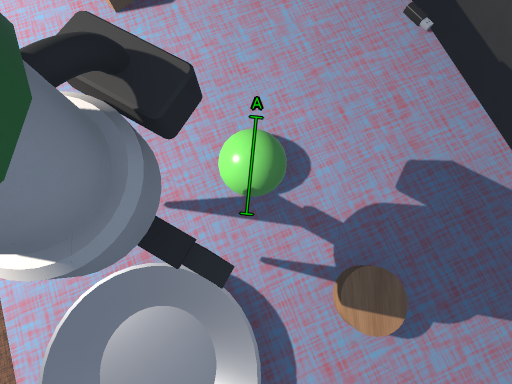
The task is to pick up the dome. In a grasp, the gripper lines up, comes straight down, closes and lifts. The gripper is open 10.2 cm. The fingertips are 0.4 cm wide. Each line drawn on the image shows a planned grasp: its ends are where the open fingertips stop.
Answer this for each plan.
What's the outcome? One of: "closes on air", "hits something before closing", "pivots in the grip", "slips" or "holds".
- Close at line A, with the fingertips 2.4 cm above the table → slips
